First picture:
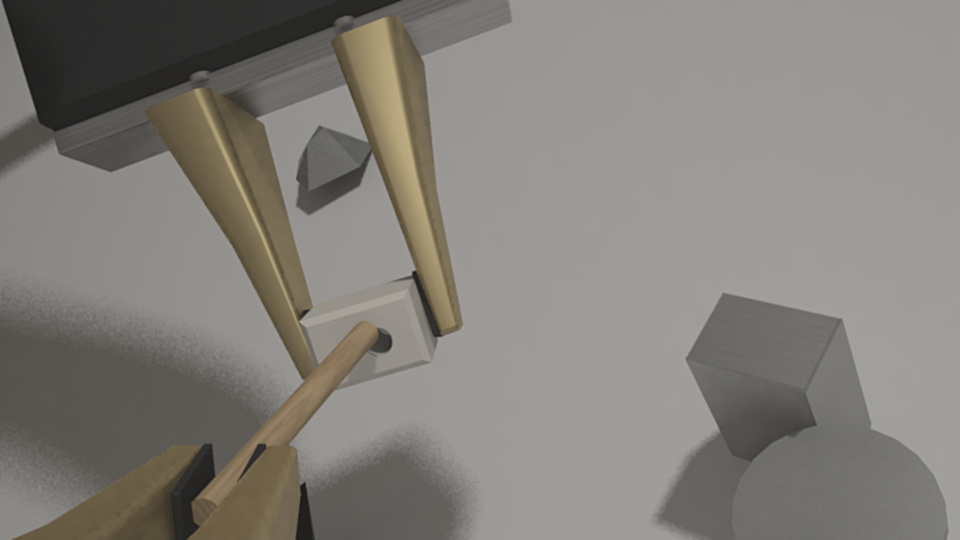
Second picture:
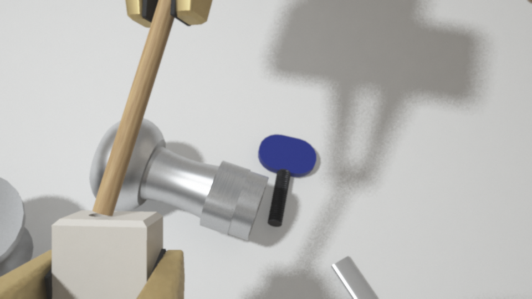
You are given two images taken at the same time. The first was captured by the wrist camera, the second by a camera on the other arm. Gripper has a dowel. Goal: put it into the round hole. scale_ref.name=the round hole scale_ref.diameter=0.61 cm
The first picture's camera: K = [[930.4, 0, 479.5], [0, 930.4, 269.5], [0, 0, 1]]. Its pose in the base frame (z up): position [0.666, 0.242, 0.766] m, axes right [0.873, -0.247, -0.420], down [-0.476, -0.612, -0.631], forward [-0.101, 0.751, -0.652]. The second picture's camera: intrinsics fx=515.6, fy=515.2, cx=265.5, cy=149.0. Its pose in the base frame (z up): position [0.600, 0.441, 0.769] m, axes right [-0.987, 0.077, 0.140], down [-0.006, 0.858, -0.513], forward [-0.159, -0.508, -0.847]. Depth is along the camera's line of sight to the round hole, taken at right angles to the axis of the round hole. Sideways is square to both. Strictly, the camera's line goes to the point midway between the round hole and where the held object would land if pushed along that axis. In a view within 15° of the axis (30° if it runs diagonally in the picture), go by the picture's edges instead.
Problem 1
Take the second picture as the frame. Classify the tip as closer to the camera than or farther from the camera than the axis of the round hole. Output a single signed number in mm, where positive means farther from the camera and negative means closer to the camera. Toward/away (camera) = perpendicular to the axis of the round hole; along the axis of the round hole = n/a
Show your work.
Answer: The second picture: tip at (102, 213), round hole at (100, 214)
The first picture: tip at (366, 332), round hole at (378, 341)
Let g be the gap along the axis, d the offset away from the second picture's camera, and s the offset to the right in the second picture
s ≈ 0.4 mm
In the second picture it looks 0.4 mm out along the axis: 0.99 g + 0.16 d = 0.4
In the first picture it looks -3.0 mm across the axis (right is positive): 0.92 d - 0.39 s = -3.0
Solving: g = 0.9 mm, d = -3.1 mm
Answer: -3.1
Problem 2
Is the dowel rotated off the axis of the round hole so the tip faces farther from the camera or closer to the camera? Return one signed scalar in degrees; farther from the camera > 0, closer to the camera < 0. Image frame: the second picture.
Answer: -1
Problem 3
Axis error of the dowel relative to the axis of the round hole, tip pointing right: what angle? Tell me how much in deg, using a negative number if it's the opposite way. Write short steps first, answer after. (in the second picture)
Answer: Tip at (102, 213)
50 mm back along its center line: (159, 30)
If it were straight, that would be at (102, 17)
The difference has a component of 57.8 px right
At about 3.99 px/mm, that's 57.8 / 3.99 = 14.5 mm
Its back end leans asin(14.5 / 50) = 17° that way, so its tip points left
Answer: -17
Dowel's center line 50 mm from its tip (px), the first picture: (253, 460)
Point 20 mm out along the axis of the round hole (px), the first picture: (363, 367)
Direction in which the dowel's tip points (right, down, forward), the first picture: [0.24, -0.34, 0.91]
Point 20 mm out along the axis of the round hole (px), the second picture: (100, 139)
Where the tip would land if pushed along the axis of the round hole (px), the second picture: (102, 216)
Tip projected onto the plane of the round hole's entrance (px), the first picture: (367, 331)
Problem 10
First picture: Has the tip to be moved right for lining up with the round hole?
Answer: Yes
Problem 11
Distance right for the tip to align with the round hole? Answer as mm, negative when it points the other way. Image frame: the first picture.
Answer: +3.0
